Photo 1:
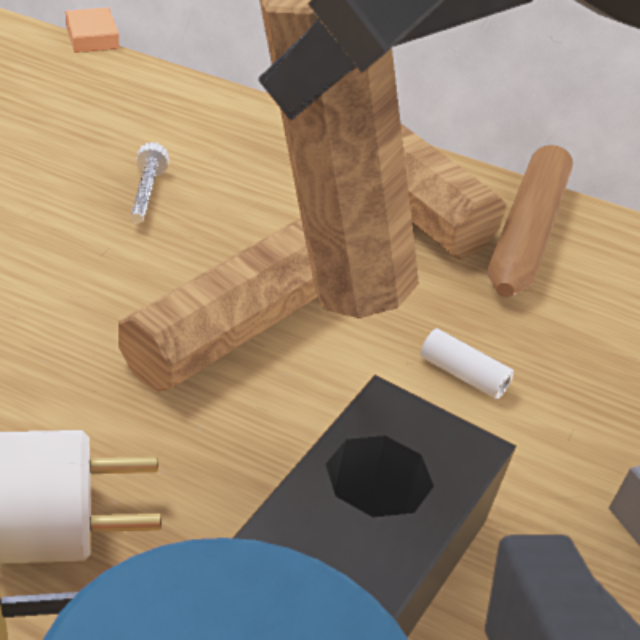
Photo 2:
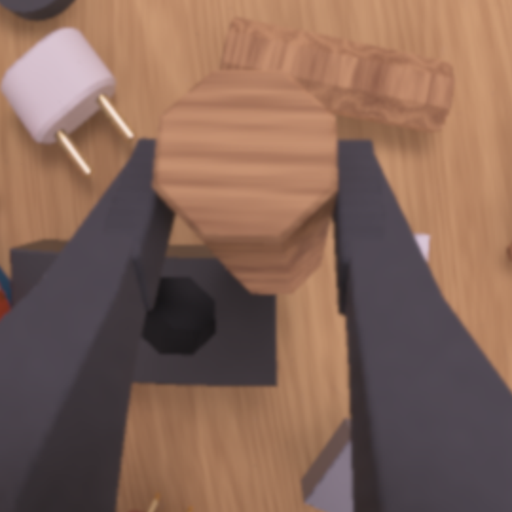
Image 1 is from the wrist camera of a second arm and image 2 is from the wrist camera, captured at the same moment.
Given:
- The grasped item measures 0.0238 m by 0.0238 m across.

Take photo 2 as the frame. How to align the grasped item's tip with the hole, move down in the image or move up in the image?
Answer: Down
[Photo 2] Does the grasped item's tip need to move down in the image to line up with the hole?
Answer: Yes
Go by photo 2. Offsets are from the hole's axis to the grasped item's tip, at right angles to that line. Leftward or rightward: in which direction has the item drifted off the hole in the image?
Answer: Rightward
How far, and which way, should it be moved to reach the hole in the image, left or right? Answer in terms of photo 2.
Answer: 28.6 mm left
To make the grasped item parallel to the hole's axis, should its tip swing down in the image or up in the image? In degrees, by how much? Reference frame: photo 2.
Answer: 16 deg up
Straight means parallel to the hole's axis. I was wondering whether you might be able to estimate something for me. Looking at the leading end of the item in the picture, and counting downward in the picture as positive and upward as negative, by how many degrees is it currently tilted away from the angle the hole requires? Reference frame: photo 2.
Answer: +16°
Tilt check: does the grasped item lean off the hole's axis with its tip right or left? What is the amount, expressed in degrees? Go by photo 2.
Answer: 4 deg right
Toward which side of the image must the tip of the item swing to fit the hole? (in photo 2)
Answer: Left
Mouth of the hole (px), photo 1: [379, 475]
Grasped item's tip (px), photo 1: [366, 288]
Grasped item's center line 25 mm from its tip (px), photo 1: [352, 201]
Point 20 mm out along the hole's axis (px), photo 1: [394, 419]
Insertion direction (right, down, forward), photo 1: [-0.03, 0.67, 0.74]
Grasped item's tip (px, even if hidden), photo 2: [272, 246]
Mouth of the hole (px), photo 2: [174, 316]
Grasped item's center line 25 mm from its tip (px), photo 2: [266, 227]
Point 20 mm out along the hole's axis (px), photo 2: [164, 333]
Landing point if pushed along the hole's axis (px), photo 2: [271, 235]
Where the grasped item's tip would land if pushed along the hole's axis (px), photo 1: [350, 363]
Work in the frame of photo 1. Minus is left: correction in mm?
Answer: 13.5 mm
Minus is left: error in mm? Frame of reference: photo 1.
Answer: -13.5 mm
